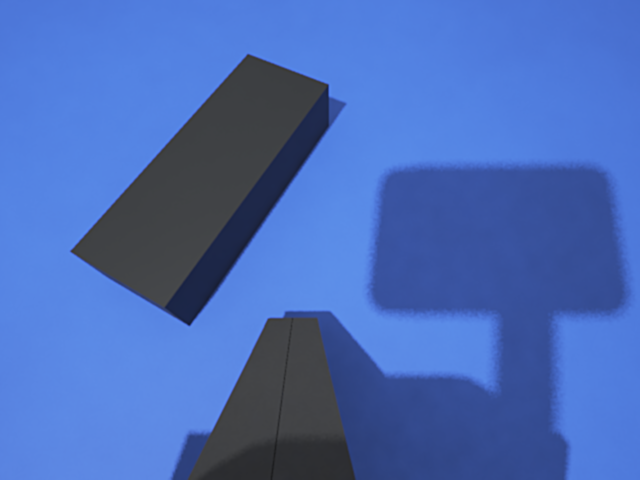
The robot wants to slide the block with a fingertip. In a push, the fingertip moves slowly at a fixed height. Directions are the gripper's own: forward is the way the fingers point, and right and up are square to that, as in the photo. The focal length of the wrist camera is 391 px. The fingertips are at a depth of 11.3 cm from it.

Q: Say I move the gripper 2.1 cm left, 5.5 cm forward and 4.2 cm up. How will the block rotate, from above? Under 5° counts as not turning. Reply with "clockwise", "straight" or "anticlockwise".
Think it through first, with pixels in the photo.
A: The push goes from [293, 325] to [243, 138].
In the photo, it goes mostly up.
The center of mass is at [221, 178]. Projected to the push's height, it's at [223, 183].
The push's line passes right of the center of mass.
Pushing up, right of the center of mass, turns it counterclockwise.
Answer: anticlockwise
